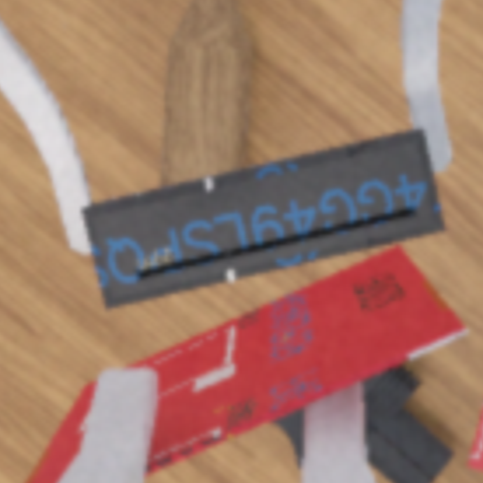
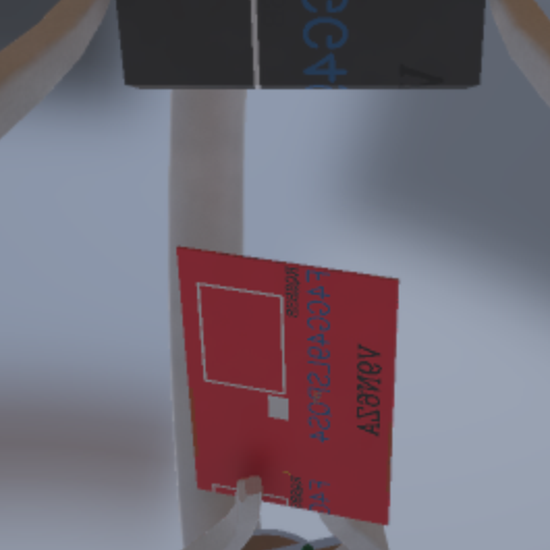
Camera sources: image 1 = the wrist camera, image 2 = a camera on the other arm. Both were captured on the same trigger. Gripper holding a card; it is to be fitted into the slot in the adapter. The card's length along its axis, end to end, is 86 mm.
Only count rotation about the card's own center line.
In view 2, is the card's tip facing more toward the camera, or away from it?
toward
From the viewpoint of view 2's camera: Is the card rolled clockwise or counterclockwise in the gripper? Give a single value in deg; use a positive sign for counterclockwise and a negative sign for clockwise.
-26
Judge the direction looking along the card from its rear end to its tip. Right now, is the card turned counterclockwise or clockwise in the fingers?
counterclockwise
